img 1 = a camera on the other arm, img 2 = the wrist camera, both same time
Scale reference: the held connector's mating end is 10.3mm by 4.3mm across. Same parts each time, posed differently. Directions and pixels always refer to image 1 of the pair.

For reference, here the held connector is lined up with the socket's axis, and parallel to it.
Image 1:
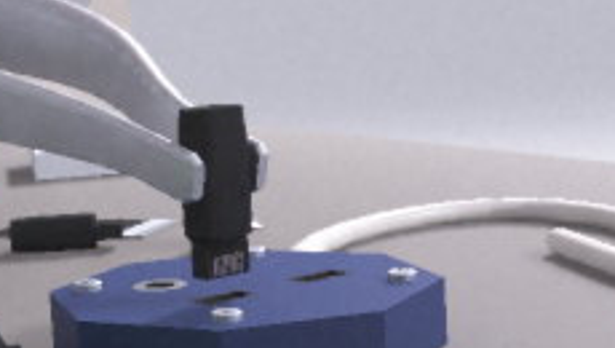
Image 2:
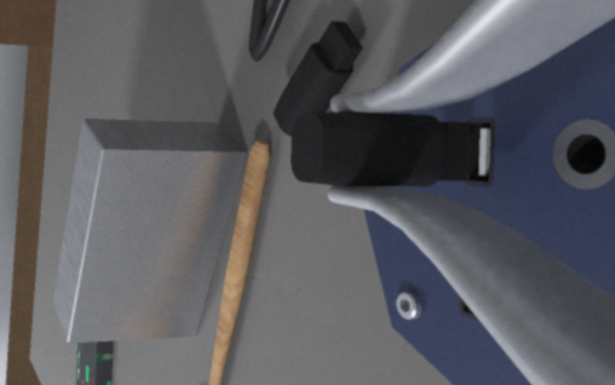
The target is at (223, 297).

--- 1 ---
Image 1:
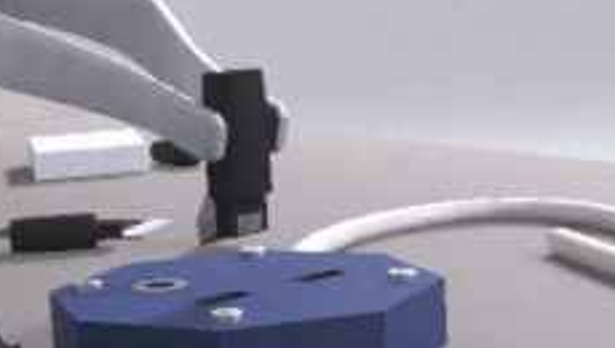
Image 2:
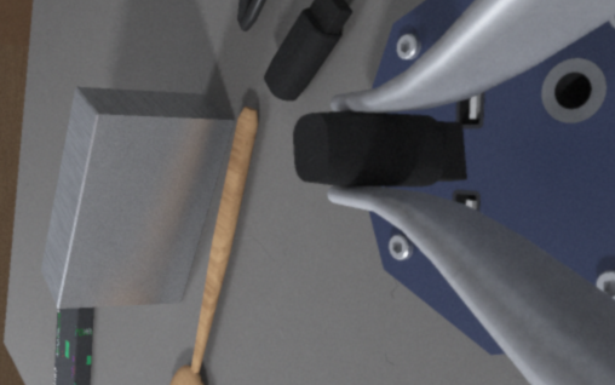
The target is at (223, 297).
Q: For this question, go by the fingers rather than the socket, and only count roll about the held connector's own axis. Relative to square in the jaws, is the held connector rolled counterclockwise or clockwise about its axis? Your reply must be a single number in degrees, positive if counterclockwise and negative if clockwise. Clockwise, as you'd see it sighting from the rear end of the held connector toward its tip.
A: 8.4
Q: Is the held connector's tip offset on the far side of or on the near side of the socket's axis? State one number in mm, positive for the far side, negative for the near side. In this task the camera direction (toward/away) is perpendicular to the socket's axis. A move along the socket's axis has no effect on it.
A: 12
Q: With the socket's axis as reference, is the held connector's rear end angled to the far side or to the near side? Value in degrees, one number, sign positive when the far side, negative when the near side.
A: 0.0
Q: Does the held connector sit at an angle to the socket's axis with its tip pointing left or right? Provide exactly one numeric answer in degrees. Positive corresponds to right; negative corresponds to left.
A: 0.0
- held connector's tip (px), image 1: (242, 233)

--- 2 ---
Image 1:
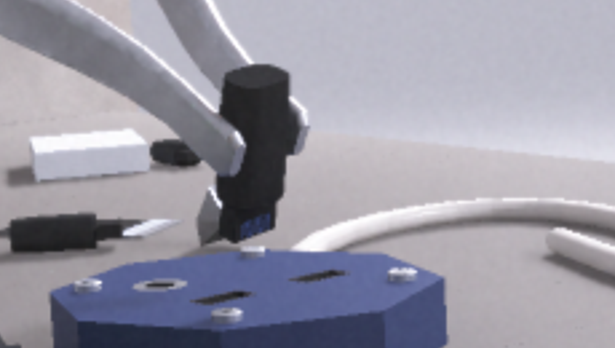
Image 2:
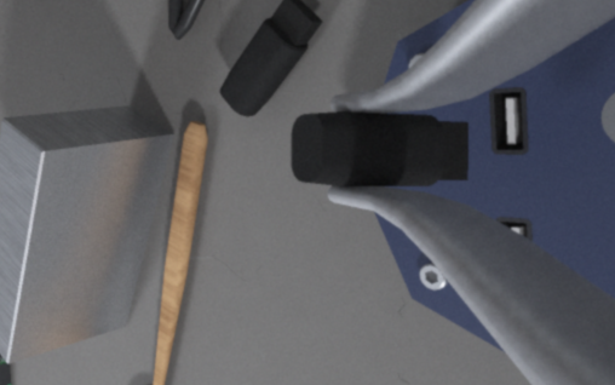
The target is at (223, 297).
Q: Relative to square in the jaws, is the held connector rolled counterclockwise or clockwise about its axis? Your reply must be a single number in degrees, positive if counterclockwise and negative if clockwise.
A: 2.0
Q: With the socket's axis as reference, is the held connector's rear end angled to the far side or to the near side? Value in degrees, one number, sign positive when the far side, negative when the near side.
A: -19.2
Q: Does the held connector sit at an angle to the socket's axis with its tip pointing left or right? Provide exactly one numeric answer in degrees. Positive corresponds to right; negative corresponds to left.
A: -6.2
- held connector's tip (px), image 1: (247, 232)

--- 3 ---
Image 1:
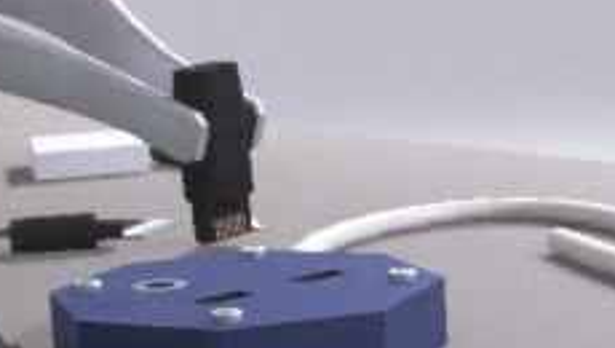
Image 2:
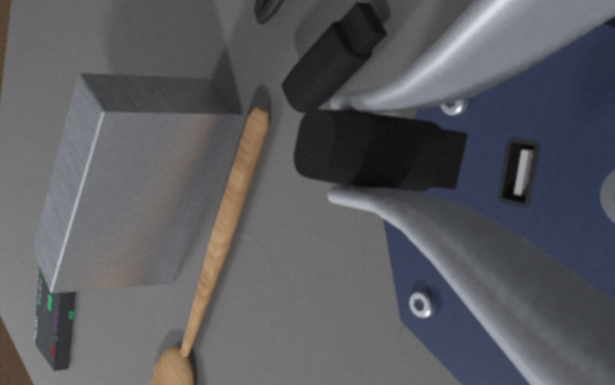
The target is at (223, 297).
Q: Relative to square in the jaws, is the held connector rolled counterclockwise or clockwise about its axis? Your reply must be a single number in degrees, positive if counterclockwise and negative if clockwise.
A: -8.8
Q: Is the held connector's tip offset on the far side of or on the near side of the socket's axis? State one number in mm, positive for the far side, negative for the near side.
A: -4
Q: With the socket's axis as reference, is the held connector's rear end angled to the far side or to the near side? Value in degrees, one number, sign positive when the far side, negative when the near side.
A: -4.1
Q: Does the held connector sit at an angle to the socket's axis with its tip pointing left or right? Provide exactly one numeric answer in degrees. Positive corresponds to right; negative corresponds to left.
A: 2.8
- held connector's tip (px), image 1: (224, 236)

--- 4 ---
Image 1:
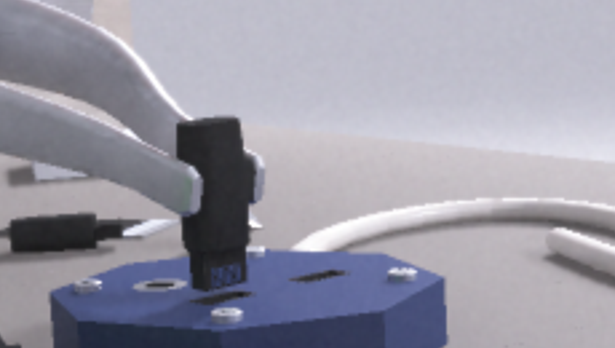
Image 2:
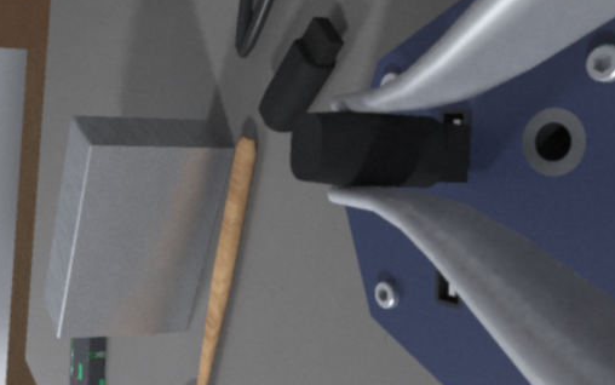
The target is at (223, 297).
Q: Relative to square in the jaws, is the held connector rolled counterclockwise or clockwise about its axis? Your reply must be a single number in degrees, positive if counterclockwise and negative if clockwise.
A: 0.0
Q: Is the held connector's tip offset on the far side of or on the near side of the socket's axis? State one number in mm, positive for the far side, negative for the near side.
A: 4
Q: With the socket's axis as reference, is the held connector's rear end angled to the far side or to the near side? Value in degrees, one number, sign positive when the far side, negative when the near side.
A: -1.3
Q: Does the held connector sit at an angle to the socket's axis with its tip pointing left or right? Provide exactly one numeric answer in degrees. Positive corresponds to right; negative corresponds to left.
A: 0.3
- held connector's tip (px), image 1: (219, 285)

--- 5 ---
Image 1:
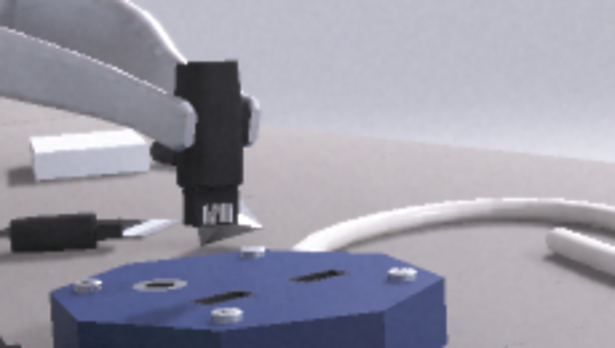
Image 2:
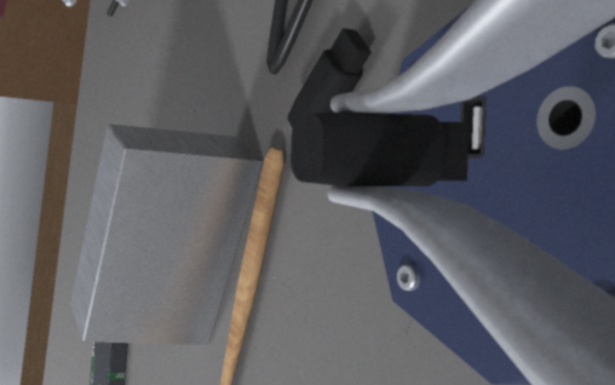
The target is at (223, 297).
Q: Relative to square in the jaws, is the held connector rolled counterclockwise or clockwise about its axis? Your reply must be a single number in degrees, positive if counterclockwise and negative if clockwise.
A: 0.0
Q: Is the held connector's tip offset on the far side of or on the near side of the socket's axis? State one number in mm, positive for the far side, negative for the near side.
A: 12
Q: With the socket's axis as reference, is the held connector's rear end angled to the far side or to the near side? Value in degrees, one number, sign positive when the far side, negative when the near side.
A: 3.8
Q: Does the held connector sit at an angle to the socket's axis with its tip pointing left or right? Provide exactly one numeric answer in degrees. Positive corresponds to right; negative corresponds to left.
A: -2.1
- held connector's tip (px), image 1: (211, 224)
